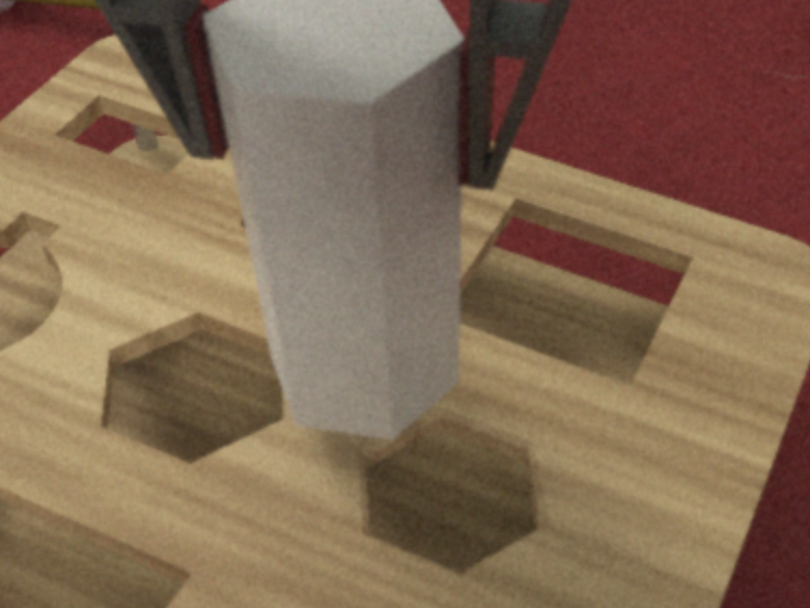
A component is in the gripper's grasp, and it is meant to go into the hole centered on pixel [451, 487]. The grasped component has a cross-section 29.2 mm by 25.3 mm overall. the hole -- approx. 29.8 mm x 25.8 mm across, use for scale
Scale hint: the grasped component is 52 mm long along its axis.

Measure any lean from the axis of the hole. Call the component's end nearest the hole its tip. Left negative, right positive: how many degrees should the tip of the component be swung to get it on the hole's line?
-3°

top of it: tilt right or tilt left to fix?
right

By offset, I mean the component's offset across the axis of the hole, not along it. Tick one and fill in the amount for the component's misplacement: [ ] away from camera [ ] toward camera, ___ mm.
Away from camera, 14.4 mm

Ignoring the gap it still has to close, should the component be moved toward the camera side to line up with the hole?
Yes

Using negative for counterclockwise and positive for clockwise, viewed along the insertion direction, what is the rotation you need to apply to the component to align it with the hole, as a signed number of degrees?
+14°

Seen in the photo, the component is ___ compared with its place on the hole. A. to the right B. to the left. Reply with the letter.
B

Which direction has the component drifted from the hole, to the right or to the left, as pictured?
It has drifted to the left.
